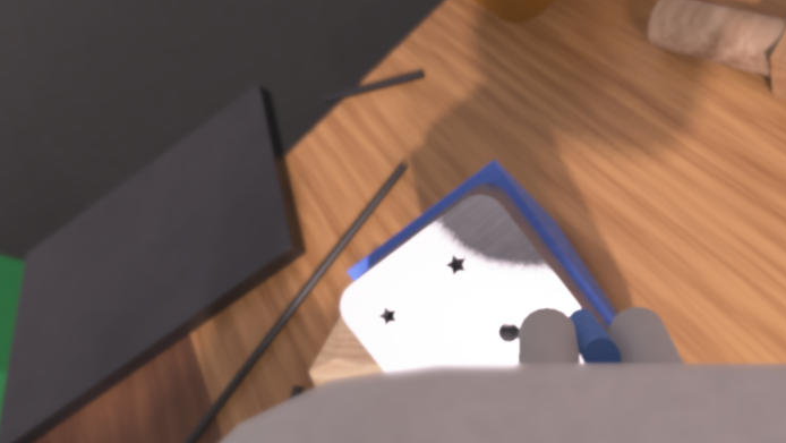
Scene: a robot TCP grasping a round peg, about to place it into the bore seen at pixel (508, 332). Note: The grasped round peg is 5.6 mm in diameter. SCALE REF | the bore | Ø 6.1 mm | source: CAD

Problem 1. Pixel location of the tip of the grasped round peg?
(581, 322)

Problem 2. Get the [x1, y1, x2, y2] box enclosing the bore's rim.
[497, 321, 519, 342]

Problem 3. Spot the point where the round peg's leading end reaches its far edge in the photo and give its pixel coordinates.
(582, 336)

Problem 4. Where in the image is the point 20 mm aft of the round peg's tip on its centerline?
(592, 342)

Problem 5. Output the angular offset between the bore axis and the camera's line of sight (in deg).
22

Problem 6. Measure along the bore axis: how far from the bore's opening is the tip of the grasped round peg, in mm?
39.5 mm

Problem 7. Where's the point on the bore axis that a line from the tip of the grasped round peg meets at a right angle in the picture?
(502, 407)

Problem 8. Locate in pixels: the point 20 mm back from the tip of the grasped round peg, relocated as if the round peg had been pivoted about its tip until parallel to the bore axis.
(593, 367)

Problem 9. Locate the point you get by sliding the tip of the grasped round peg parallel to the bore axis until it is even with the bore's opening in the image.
(567, 268)

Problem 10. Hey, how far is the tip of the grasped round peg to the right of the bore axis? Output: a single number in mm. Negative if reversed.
17.3

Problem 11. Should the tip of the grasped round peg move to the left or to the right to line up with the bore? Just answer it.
left

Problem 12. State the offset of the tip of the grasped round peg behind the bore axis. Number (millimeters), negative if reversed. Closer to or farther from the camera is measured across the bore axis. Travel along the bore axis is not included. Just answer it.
-17.0

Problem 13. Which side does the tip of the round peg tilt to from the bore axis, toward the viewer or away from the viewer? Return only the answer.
away
